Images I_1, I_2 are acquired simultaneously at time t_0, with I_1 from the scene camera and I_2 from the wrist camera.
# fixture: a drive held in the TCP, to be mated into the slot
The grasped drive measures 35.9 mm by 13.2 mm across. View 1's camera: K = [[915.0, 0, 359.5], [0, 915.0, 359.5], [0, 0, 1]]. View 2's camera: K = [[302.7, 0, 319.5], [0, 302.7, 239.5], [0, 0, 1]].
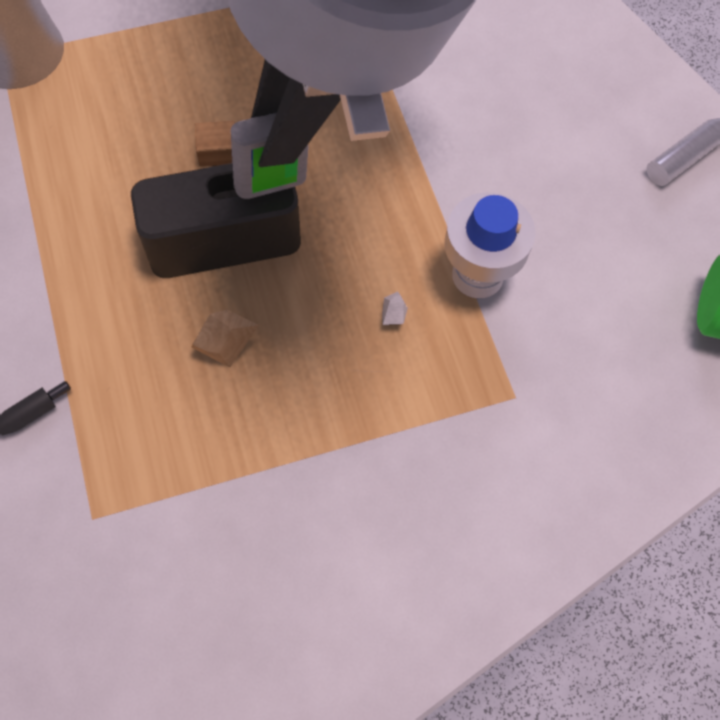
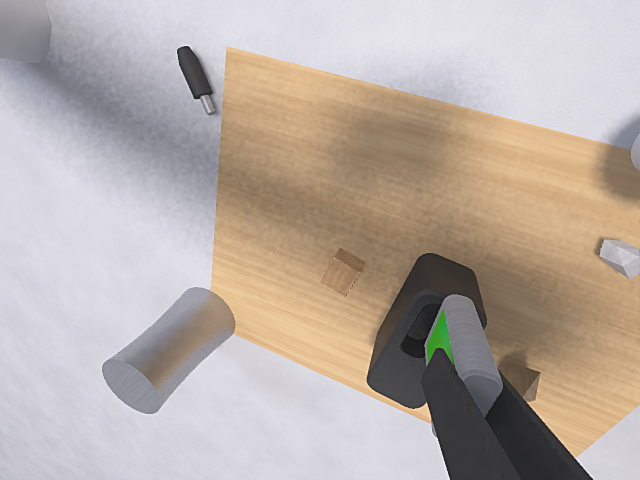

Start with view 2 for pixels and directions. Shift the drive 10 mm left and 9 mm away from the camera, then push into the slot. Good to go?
No. Swing the drive's back end 4° left, pivoting on its leading end. Twist it 7° clockwise, as seen from its back end. Then make that move, and slide it straight in.
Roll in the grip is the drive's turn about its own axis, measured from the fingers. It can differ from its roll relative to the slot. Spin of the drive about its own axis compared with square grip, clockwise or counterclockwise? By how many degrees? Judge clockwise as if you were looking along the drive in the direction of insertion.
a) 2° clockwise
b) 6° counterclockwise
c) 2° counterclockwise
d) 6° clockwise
b
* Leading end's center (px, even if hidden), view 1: [270, 181]
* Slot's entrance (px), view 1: [244, 181]
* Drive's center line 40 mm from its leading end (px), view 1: [270, 134]
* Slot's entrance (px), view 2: [425, 333]
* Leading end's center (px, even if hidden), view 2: [447, 325]
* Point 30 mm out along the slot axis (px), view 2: [424, 380]
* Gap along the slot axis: 4 mm
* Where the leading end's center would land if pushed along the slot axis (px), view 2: [447, 320]
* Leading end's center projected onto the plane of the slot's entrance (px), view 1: [270, 185]
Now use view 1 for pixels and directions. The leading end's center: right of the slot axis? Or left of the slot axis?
Right
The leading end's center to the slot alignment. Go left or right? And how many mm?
Left, 13 mm
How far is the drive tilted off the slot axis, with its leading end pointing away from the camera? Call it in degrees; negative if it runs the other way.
3
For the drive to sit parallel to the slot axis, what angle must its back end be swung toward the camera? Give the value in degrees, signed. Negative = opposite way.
-3
